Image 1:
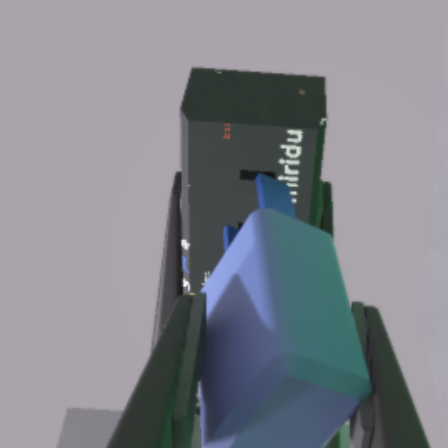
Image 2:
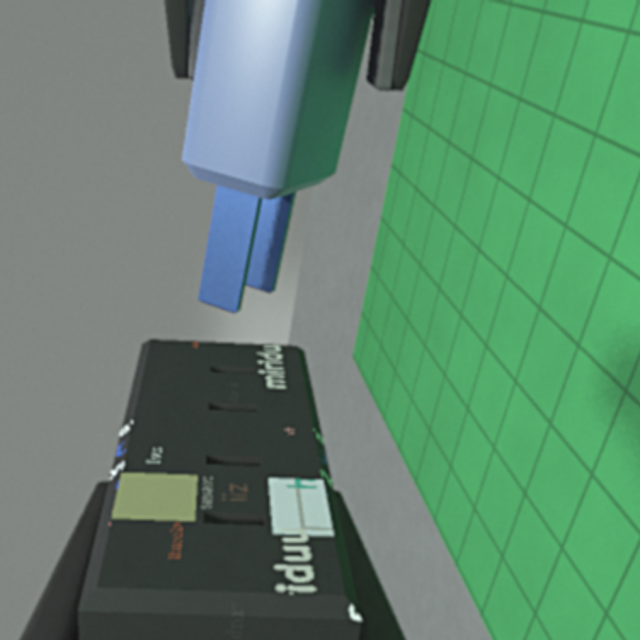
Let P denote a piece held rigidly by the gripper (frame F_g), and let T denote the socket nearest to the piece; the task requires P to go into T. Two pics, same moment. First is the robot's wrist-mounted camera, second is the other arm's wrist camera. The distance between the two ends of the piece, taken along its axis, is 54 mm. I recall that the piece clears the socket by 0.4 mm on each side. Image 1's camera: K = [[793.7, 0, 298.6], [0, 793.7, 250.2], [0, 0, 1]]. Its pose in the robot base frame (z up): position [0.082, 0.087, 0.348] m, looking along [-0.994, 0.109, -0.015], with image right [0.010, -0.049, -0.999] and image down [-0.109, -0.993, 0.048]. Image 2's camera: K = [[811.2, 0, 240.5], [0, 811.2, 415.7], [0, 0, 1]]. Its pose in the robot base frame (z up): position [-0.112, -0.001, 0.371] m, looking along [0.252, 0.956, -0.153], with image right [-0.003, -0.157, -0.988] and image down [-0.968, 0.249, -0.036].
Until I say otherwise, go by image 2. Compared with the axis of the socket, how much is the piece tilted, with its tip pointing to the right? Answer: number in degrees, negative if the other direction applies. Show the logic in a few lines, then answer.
Tip at (237, 297)
30 mm back along its center line: (278, 87)
If it were straight, that would be at (249, 84)
The difference has a component of 28.9 px to the right
At about 7.46 px/mm, that's 28.9 / 7.46 = 3.9 mm
Its rear end leans asin(3.9 / 30) = 7° that way, so its tip points to the left
Answer: -7
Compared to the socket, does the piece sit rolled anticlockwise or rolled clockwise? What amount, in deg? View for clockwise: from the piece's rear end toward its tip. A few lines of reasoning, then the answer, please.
Across its tip, its midline runs from (219, 290) to (256, 303)
Matched to the socket, that would run from (217, 293) to (258, 300)
So it's rolled about 27° clockwise
Answer: Clockwise, 27°
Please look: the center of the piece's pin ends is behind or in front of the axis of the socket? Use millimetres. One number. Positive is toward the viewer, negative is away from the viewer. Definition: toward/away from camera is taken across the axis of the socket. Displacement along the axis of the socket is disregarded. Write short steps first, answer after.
Image 2: tip at (237, 297), socket at (232, 387)
Image 1: tip at (255, 207), socket at (256, 202)
Let g be the gap along the axis, d the offset away from image 2's camera, and s the offset to the right in image 2
s ≈ 0.0 mm
In image 2 it looks 13.7 mm out along the axis: 0.9 g + 0.44 d = 13.7
In image 1 it looks 0.9 mm out along the axis: 0.55 g - 0.84 d - 0.01 s = 0.9
Solving: g = 11.9 mm, d = 6.7 mm
Answer: -6.7
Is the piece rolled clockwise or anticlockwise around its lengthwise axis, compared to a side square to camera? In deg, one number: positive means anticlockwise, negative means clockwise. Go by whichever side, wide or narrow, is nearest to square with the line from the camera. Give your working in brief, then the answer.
Across its tip, its midline runs from (219, 290) to (256, 303)
Square to the camera, that would run from (217, 293) to (258, 301)
So it's rolled about 22° clockwise
Answer: -22
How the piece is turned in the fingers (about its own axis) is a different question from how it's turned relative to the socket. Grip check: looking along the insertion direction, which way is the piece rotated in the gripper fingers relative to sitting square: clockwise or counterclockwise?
Clockwise
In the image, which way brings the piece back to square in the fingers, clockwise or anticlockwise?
anticlockwise
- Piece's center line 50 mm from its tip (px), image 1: (283, 409)
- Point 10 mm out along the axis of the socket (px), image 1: (253, 230)
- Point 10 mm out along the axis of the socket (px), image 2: (236, 325)
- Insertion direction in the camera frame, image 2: [-0.05, 0.88, 0.47]
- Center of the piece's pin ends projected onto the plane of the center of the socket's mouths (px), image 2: (233, 369)
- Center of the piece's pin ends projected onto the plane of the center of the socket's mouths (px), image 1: (258, 174)
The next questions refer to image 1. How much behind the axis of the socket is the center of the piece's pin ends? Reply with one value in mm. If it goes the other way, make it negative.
-6.8
